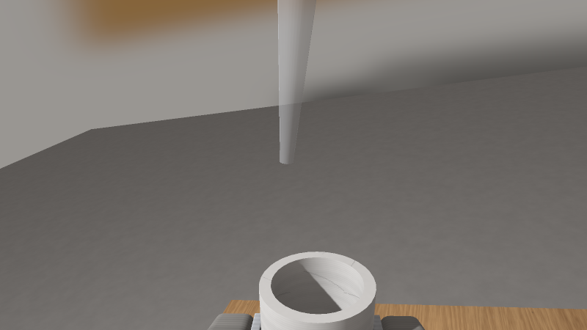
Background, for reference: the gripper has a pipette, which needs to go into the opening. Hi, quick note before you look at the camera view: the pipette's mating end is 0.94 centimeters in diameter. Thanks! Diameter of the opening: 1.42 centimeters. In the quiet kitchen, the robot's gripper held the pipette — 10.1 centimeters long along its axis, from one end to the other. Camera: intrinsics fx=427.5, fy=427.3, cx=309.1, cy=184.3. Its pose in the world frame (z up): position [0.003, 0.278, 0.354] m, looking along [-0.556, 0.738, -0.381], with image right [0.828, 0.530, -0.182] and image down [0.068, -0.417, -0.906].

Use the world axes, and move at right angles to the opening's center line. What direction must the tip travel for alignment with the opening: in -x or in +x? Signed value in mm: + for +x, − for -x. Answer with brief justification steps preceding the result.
Move right ≈ 4.5 mm, along [0.82, 0.55, -0.18]
Move away from the camera ≈ -4.2 mm, along [-0.55, 0.83, 0.01]
x: 4.5 × 0.82 + -4.2 × -0.55 = 6.0 mm
Answer: +6.0

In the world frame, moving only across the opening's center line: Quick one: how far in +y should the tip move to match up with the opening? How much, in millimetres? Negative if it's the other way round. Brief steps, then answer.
Move right ≈ 4.5 mm, along [0.82, 0.55, -0.18]
Move away from the camera ≈ -4.2 mm, along [-0.55, 0.83, 0.01]
y: 4.5 × 0.55 + -4.2 × 0.83 = -1.0 mm
Answer: -1.0

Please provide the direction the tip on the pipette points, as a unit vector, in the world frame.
[-0.21, -0.16, -0.97]

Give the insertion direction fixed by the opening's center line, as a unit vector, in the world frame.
[-0.16, -0.09, -0.98]

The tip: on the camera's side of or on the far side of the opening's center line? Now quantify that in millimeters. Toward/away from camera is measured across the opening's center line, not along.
far side, 4.2 mm

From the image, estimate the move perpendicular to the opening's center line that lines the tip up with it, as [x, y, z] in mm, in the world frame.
[6.0, -1.1, -0.9]

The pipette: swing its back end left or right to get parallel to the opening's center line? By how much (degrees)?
left, 5°

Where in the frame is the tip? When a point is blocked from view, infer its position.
[286, 161]

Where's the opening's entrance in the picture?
[317, 282]

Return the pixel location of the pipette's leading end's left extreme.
[280, 161]

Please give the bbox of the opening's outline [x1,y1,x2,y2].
[270, 257, 364, 313]

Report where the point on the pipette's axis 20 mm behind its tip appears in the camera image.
[296, 13]

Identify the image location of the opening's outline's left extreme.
[270, 283]

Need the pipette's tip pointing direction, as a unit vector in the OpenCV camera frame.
[-0.08, 0.93, 0.37]

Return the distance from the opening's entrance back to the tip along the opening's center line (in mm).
18.1 mm

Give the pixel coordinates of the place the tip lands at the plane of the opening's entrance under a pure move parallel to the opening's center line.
[288, 267]

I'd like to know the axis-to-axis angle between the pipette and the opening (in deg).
5°
